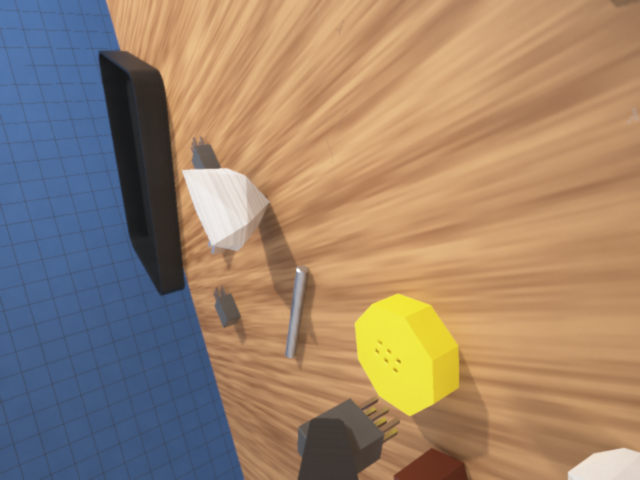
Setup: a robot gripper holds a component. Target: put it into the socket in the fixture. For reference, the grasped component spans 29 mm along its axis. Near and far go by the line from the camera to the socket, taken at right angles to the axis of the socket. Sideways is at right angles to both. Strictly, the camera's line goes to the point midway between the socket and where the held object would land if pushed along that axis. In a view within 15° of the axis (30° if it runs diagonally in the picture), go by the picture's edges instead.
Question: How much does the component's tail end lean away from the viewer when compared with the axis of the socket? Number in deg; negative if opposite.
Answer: 0

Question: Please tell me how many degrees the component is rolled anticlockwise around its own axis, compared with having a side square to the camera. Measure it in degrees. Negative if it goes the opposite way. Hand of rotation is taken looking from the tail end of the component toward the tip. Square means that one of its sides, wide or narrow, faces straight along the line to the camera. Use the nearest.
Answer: 29

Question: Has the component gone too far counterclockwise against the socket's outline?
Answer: Yes

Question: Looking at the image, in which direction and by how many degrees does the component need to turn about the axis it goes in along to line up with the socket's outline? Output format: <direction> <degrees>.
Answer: clockwise 8

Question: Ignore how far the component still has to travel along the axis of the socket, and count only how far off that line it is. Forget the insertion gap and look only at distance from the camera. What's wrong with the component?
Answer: Too close to the camera.

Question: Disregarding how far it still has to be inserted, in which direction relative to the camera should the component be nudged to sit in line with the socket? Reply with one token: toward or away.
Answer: away

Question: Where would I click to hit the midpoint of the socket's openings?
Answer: [387, 356]

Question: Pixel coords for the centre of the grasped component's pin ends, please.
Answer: [386, 414]

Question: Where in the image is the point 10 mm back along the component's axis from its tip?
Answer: [363, 428]

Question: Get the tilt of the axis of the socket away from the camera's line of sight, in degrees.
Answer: 55

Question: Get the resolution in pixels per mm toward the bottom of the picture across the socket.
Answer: 2.8

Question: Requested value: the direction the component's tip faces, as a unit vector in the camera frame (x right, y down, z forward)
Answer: [0.82, -0.24, 0.53]

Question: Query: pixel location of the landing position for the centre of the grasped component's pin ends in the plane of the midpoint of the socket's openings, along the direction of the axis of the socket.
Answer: [418, 394]

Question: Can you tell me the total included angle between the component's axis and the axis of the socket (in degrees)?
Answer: 0
